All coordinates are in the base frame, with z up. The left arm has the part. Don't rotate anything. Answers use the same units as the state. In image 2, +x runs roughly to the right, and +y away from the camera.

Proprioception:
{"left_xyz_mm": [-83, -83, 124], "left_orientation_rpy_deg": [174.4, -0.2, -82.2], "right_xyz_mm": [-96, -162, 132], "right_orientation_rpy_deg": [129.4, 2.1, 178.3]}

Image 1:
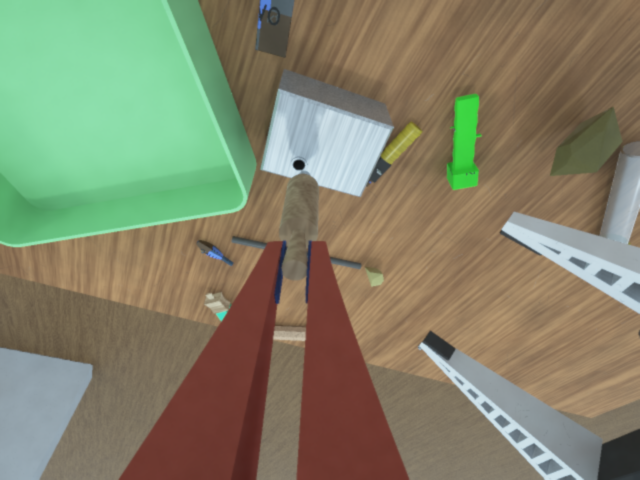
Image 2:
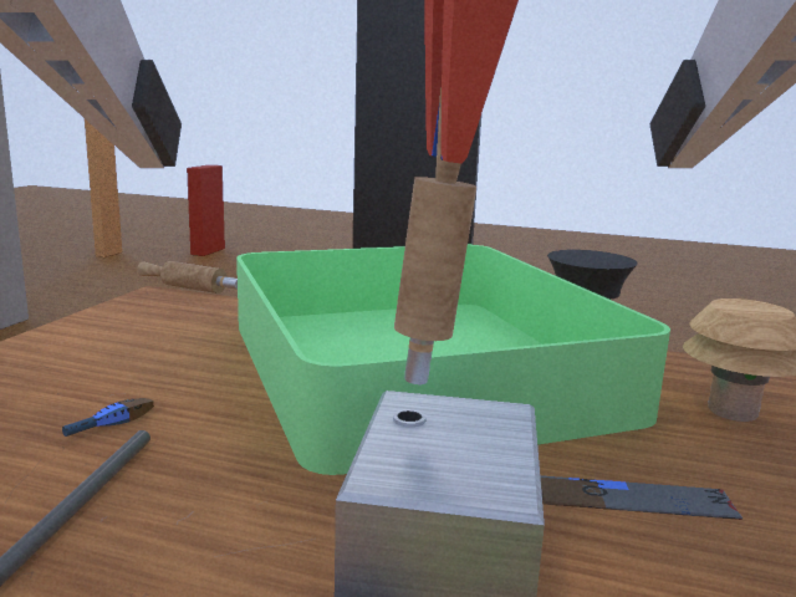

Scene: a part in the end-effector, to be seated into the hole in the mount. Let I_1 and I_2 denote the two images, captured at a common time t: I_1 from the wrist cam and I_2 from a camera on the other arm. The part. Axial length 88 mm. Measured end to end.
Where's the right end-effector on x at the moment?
-96
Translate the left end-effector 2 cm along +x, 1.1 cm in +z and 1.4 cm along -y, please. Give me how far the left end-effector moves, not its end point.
[20, -14, 11]
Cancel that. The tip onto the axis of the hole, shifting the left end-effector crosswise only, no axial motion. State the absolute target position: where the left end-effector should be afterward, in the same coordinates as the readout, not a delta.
[-84, -79, 124]
